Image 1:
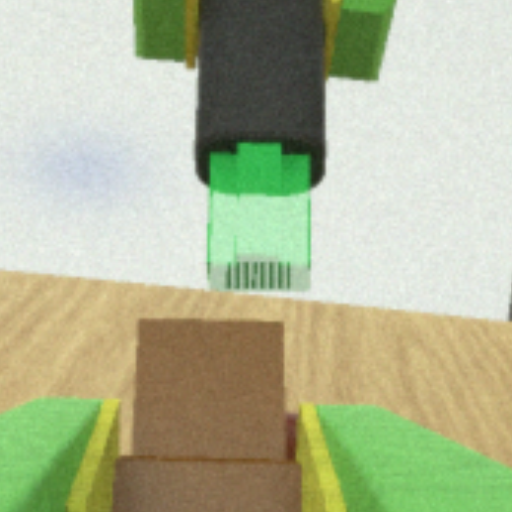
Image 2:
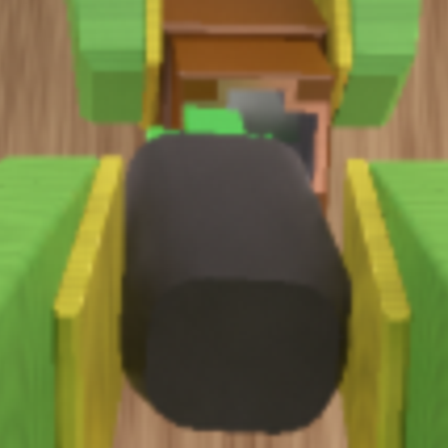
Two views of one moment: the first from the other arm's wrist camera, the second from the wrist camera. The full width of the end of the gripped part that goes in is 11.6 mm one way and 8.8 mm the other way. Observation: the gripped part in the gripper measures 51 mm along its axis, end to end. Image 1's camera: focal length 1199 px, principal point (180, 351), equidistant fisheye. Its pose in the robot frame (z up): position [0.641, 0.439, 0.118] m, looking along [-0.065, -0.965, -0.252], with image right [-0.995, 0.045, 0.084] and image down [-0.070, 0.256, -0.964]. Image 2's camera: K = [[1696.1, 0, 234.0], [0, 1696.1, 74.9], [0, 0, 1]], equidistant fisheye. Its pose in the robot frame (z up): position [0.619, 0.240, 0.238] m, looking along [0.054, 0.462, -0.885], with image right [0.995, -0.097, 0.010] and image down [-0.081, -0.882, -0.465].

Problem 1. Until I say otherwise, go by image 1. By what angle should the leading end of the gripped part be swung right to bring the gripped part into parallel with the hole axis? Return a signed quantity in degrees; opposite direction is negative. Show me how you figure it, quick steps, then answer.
Leading end at (258, 279)
30 mm back along its center line: (261, 68)
If it were straight, that would be at (258, 74)
The difference has a component of 3.1 px right
At about 7.9 px/mm, that's 3.1 / 7.9 = 0.4 mm
Its rear end leans asin(0.4 / 30) = 1° that way, so its leading end points left
Final answer: 1
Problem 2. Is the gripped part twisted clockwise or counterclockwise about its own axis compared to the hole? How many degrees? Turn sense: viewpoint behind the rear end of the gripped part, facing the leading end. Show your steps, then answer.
Across its leading end, its midline runs from (207, 278) to (309, 279)
Matched to the hole, that would run from (207, 277) to (309, 281)
So it's rolled about 3° clockwise
Final answer: 3° clockwise
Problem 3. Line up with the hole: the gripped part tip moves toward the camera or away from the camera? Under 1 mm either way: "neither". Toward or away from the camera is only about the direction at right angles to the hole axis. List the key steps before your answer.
Image 1: leading end at (258, 279), hole at (210, 349)
Image 2: leading end at (207, 165), hole at (254, 146)
Let g be the gap along the axis, d the offset away from image 1's camera, and s the offset to the right in image 1
s ≈ 5.2 mm
In image 1 it looks 8.1 mm out along the axis: 0.89 g - 0.45 d + 0.01 s = 8.1
In image 2 it looks 0.4 mm out along the axis: 0.28 g + 0.9 d - 0.32 s = 0.4
Solving: g = 8.8 mm, d = -0.4 mm
Final answer: neither
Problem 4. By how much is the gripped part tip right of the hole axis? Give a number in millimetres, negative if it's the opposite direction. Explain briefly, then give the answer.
Leading end at (258, 279), hole at (210, 349)
Gap along the axis ≈ 8.7 mm
Pushed straight in, it lands at (258, 348)
Its miss has a component of 47.4 px right
Scale that way ≈ 9.05 px/mm
Offset = 47.4 / 9.05 = 5.2 mm
Final answer: 5.2
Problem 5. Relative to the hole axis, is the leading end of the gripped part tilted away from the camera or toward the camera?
Away
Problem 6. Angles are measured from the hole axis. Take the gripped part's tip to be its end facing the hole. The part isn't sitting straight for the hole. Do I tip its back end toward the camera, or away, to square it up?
Away
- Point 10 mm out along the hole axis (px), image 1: (212, 270)
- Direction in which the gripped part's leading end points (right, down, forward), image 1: [-0.05, 0.91, -0.41]
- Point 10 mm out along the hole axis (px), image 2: (263, 176)
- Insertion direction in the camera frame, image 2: [-0.07, -0.23, 0.97]
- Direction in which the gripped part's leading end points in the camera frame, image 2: [-0.06, -0.19, 0.98]
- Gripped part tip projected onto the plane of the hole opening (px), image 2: (202, 140)
